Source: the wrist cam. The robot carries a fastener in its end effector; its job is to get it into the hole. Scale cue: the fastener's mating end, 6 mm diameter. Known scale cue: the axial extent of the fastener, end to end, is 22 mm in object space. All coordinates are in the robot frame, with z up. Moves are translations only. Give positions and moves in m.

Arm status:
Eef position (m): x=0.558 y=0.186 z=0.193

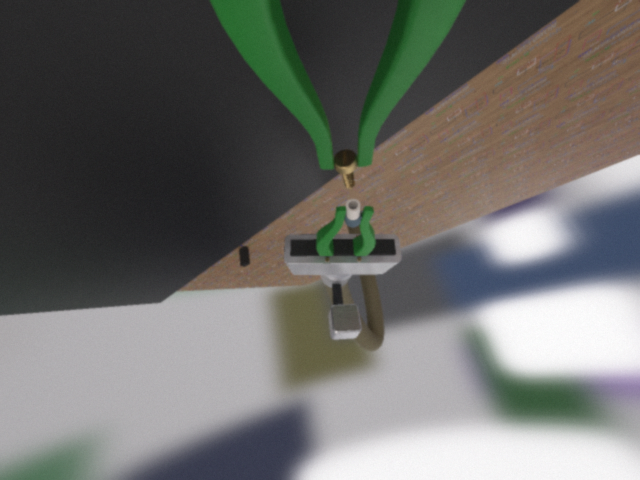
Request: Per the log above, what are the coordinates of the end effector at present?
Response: x=0.558 y=0.186 z=0.193
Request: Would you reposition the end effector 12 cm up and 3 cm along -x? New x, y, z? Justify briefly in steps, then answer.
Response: Now at x=0.558 y=0.186 z=0.193
Move by x=-0.030 y=0.000 z=0.120
x: 0.558 - 0.030 = 0.528
y: 0.186 + 0.000 = 0.186
z: 0.193 + 0.120 = 0.313
=> x=0.528 y=0.186 z=0.313
